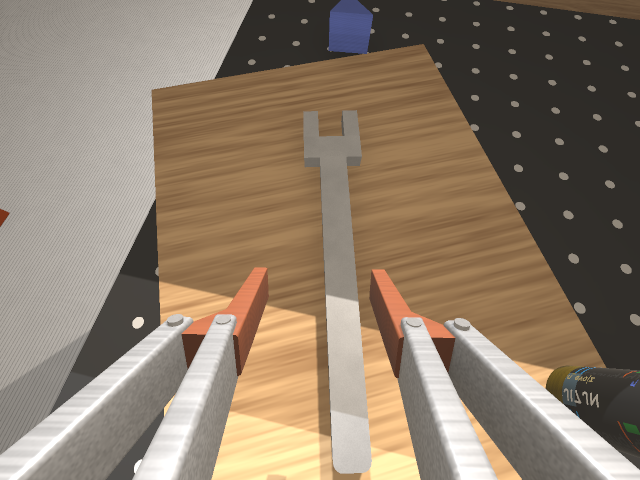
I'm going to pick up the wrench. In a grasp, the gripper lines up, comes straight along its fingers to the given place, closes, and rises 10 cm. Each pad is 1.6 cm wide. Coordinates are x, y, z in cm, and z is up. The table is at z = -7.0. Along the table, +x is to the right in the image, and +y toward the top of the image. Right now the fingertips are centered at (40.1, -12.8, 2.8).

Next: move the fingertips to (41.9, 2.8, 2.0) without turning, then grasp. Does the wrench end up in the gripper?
No

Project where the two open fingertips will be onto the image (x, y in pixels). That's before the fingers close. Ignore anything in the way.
(310, 67) and (379, 68)

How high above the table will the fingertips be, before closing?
9.0 cm

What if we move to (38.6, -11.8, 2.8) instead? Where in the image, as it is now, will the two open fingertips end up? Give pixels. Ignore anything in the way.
(240, 262) and (339, 263)

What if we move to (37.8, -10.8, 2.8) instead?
(225, 243) and (322, 245)

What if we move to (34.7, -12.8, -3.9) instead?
(207, 303) and (276, 304)

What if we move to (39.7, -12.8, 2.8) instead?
(260, 282) and (362, 284)
